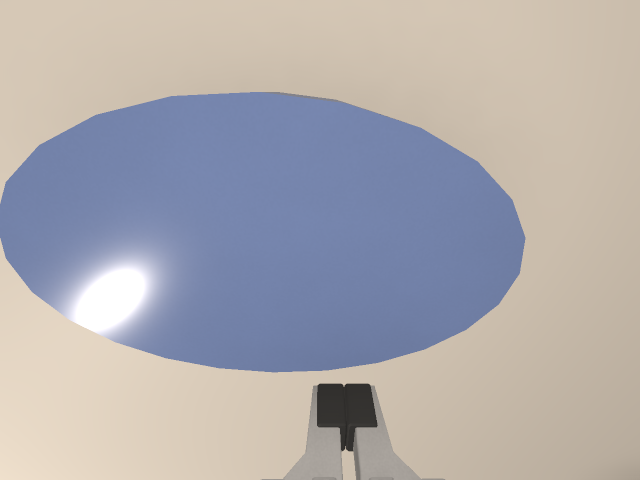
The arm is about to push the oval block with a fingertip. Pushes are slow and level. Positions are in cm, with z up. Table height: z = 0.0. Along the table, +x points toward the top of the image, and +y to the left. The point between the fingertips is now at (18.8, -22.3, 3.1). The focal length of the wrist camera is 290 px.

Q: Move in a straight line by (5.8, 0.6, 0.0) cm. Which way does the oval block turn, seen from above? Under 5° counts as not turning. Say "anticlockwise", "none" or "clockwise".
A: anticlockwise

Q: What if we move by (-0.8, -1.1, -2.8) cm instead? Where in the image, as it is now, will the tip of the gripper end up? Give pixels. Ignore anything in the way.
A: (360, 353)

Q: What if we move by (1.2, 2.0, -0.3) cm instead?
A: (291, 368)
